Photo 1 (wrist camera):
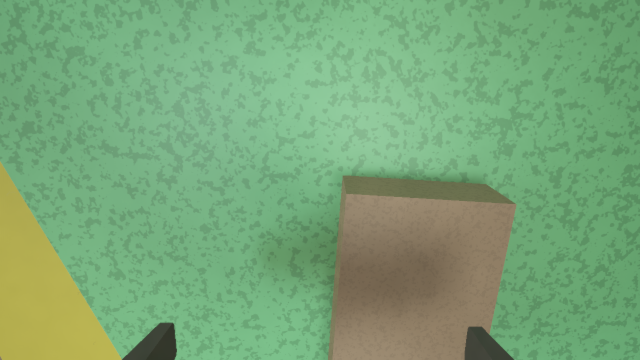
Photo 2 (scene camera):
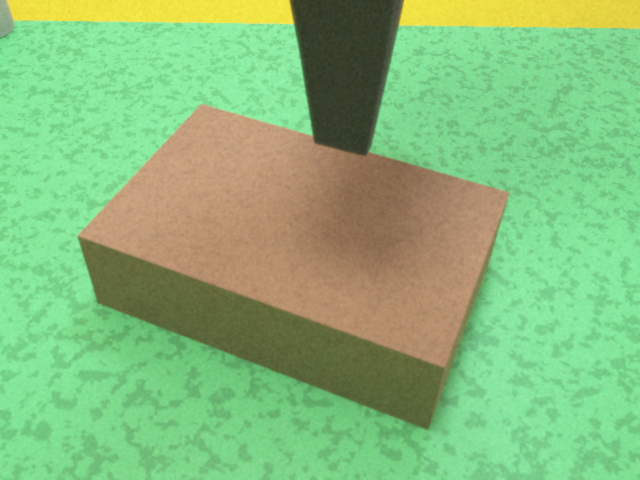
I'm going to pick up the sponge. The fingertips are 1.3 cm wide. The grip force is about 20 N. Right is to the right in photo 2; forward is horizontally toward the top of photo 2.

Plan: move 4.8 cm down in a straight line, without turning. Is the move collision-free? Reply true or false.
false
